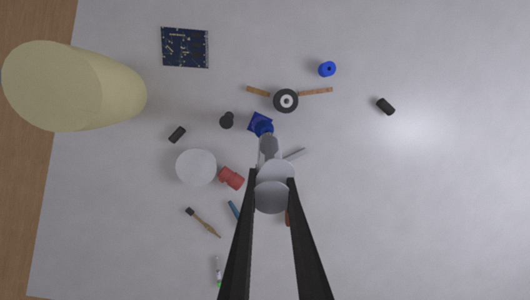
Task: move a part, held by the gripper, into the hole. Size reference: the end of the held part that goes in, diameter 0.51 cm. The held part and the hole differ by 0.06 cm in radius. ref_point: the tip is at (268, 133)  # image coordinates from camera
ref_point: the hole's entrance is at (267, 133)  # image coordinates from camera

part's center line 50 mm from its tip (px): (269, 154)
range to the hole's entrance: 29.0 cm
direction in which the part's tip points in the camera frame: [-0.01, -0.44, 0.90]

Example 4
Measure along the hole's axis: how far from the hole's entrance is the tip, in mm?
Can't tell exactly when looking along the axis: about 37 to 67 mm. A look from the side would settle it.
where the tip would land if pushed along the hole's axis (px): (263, 128)
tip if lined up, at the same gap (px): (272, 139)

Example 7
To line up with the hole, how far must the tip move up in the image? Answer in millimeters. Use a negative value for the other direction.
-6.7

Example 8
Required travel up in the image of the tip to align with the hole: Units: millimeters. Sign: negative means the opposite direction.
-6.7

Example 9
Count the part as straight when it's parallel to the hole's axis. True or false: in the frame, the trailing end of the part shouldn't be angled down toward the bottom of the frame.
True

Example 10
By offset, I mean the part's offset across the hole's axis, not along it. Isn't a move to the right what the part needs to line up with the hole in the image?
Yes

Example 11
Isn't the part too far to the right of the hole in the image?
No

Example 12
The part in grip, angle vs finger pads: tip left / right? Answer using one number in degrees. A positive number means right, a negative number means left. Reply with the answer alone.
0

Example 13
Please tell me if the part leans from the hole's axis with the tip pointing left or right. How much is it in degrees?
right, 7°
